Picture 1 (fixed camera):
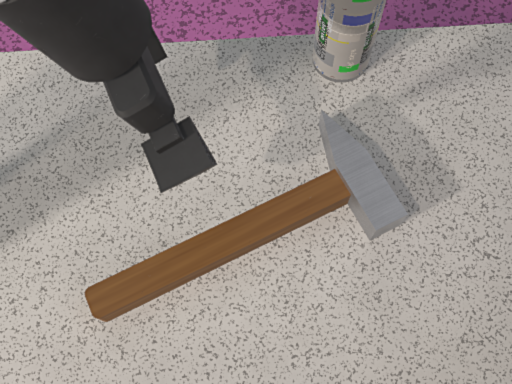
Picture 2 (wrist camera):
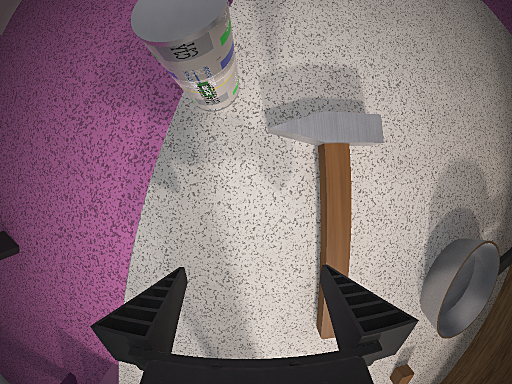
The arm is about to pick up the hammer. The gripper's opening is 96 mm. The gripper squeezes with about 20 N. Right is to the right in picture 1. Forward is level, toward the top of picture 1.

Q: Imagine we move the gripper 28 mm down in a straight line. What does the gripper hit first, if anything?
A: Nothing
